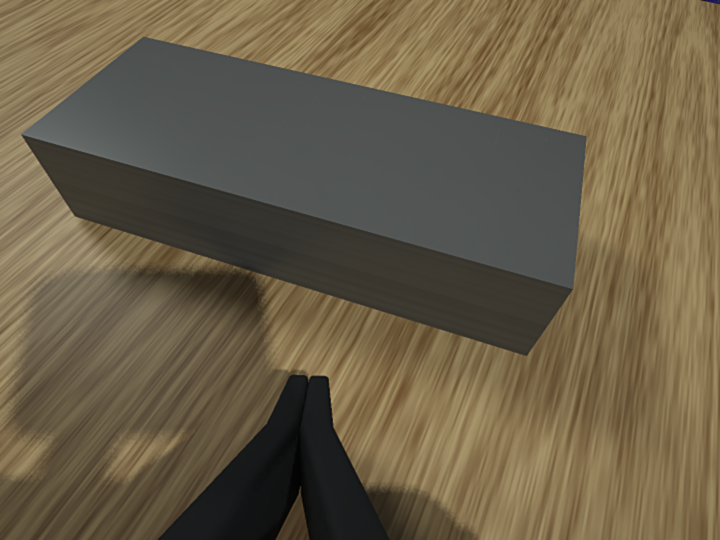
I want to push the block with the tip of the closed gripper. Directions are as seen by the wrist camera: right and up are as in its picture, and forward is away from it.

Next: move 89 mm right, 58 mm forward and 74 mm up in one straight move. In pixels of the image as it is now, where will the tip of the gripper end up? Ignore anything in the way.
(575, 155)

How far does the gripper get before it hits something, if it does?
About 36 mm
